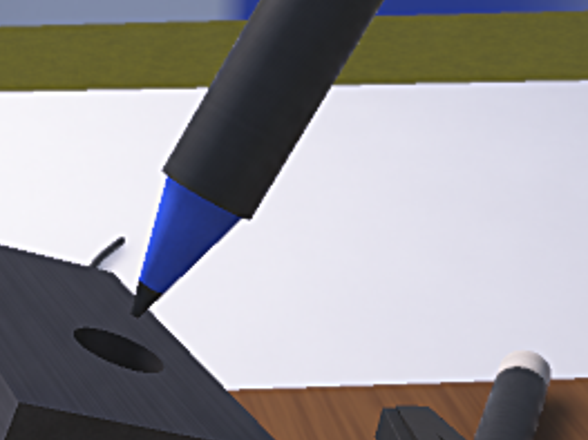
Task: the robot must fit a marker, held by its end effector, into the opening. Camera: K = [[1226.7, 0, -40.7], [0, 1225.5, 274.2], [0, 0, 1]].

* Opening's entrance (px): [118, 349]
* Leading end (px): [134, 315]
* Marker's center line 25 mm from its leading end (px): [215, 178]
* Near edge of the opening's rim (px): [113, 363]
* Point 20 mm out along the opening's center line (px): [163, 241]
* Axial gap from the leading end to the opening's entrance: 8.9 mm
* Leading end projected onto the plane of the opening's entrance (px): [114, 365]
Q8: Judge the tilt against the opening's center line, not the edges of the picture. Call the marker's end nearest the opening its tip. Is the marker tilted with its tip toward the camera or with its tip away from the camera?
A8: It's tilted 4° with its tip toward the camera.
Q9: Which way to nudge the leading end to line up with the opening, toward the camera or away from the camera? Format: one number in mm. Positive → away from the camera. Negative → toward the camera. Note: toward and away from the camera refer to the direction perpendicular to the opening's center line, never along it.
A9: 8.5
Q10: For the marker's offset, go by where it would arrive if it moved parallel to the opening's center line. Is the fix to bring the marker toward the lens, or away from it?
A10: Away from the lens, 8.5 mm.
